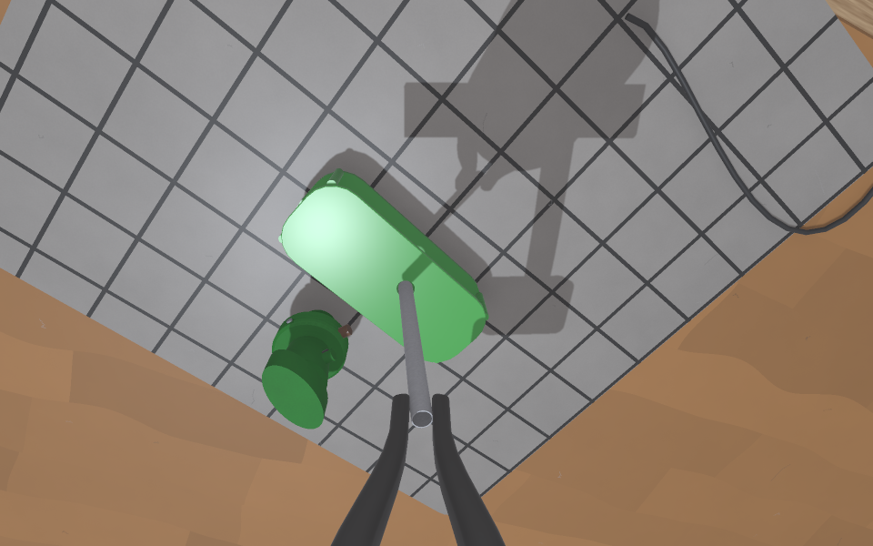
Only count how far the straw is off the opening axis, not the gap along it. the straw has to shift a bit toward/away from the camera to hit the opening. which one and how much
away, 5 mm
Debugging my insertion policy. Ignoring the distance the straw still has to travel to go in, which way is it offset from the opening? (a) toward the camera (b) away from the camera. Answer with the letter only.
a
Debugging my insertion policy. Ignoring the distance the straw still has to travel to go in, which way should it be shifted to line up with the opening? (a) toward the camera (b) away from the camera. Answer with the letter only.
b
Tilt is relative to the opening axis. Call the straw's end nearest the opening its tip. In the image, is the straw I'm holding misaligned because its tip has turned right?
No
